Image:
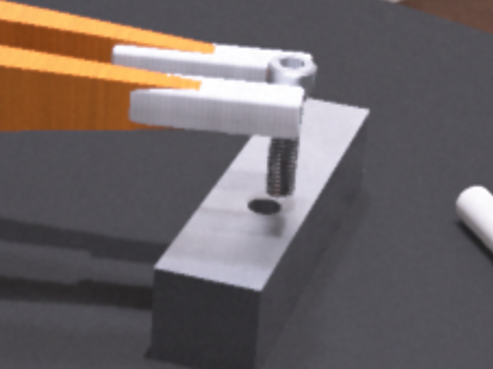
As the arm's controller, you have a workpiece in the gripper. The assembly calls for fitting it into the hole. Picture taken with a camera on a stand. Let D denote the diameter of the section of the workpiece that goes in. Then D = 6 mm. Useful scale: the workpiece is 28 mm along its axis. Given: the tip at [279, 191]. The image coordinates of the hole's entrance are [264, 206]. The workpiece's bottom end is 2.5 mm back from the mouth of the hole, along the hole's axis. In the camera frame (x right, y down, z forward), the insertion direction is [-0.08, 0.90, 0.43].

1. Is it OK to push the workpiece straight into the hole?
No. Move the workpiece 3 mm left and 2 mm to the near side. Then push it straight in.
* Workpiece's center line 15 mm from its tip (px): [286, 123]
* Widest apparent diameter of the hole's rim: 34 px
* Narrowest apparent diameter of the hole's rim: 16 px
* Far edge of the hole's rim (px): [265, 198]
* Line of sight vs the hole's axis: 62 deg
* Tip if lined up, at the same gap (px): [265, 195]
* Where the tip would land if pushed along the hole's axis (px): [278, 202]
